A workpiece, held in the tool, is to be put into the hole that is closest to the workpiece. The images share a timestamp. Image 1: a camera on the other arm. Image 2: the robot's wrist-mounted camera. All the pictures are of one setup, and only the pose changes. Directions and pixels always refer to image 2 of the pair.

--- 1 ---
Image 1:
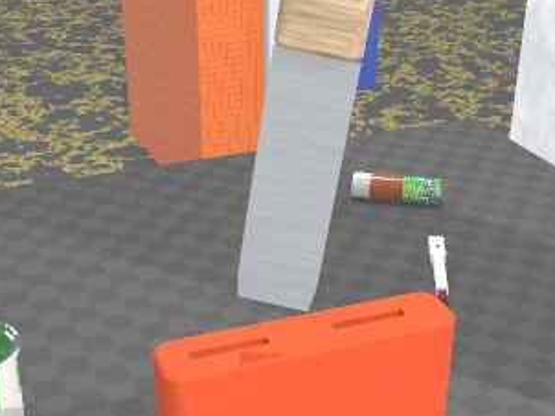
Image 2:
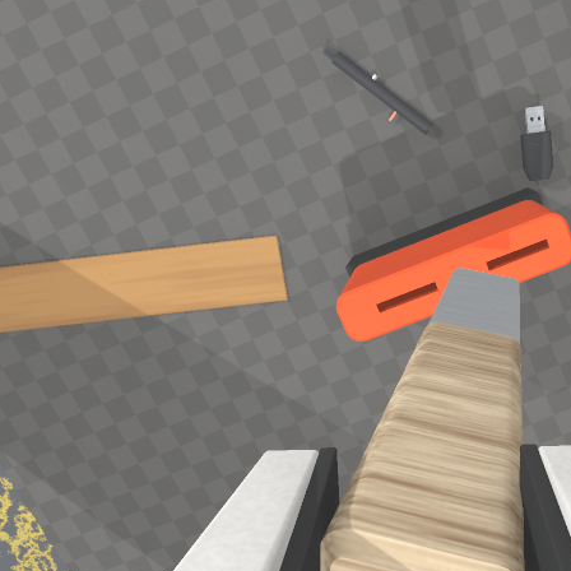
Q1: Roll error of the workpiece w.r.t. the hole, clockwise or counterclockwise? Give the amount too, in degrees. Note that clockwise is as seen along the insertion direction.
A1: clockwise, 31°
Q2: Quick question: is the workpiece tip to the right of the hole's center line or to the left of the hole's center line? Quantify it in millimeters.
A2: left, 13 mm
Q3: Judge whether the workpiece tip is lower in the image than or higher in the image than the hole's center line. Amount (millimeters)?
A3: lower, 5 mm
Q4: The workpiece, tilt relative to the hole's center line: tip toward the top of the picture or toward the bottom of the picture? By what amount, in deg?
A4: up, 1°

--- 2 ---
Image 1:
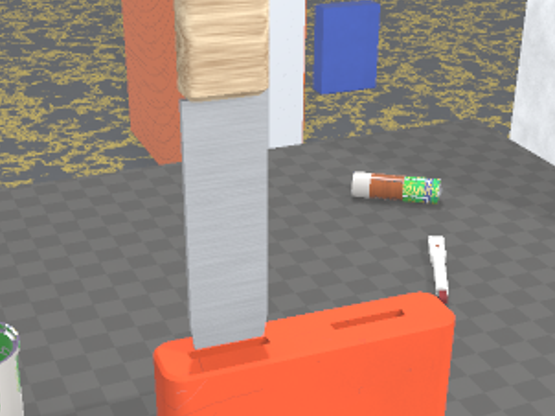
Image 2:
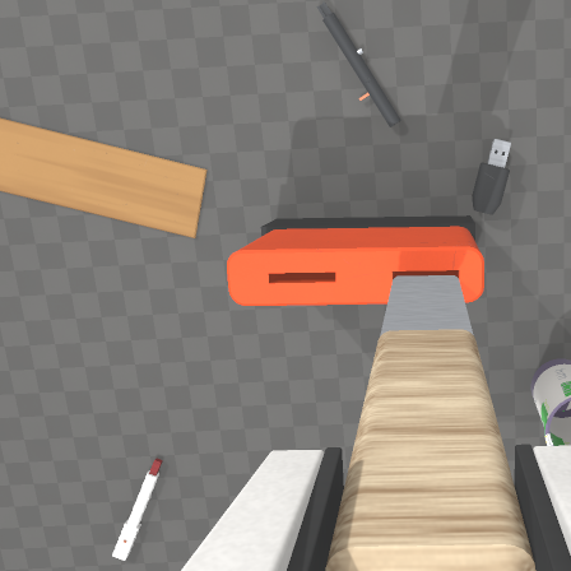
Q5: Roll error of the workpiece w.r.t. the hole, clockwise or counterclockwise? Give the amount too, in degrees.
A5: 0°
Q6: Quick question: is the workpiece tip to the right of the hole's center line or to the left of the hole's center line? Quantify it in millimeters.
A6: 0 mm
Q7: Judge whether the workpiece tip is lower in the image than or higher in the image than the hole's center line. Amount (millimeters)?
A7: 0 mm
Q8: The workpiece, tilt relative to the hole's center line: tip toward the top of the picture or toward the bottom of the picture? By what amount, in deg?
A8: 0°

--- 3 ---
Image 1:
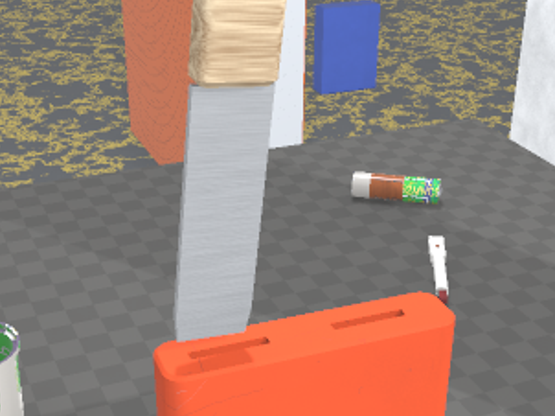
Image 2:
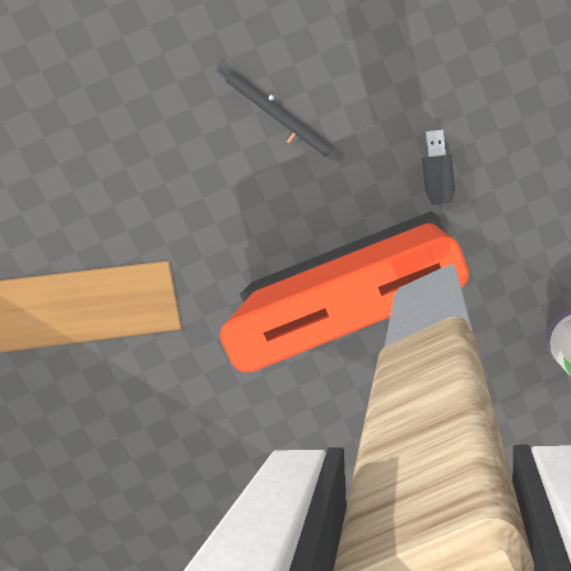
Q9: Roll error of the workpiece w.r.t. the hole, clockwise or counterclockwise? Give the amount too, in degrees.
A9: counterclockwise, 5°
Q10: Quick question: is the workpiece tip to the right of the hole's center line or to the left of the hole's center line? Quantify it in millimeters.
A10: right, 5 mm
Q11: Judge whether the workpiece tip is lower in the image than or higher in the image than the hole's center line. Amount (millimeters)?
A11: higher, 2 mm
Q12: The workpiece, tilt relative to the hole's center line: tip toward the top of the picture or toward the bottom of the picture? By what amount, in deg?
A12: up, 2°
